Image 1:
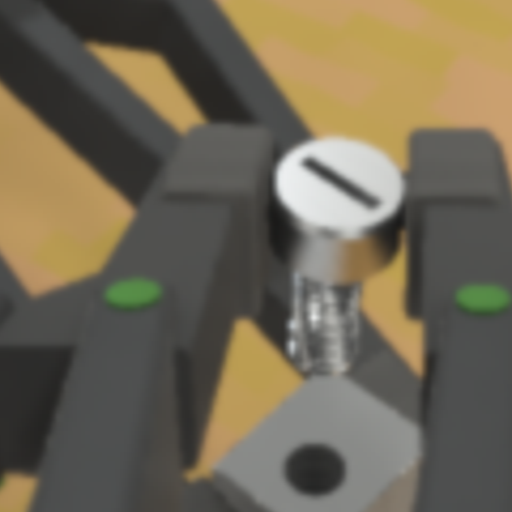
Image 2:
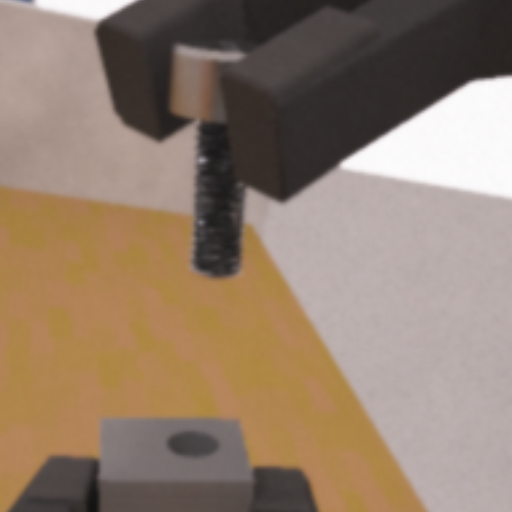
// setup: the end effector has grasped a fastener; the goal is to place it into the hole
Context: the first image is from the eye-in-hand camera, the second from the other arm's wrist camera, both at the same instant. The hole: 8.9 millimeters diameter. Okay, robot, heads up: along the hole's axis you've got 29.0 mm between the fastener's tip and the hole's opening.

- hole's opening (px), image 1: [315, 469]
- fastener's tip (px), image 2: [215, 270]
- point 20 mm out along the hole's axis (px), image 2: [198, 330]
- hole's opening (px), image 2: [192, 444]
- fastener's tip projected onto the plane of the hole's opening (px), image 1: [309, 482]
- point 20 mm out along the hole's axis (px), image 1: [324, 382]
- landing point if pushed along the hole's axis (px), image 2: [205, 441]
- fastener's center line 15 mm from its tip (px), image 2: [221, 164]
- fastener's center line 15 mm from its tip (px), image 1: [331, 271]
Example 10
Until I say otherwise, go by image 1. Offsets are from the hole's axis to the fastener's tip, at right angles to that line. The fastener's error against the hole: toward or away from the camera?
Toward
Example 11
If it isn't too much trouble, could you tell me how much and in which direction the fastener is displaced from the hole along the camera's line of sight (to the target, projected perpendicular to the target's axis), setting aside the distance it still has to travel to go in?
2.2 mm toward the camera
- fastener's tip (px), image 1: [322, 352]
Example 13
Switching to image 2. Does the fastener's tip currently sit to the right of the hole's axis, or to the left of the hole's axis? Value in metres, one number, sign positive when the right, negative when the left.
0.0021
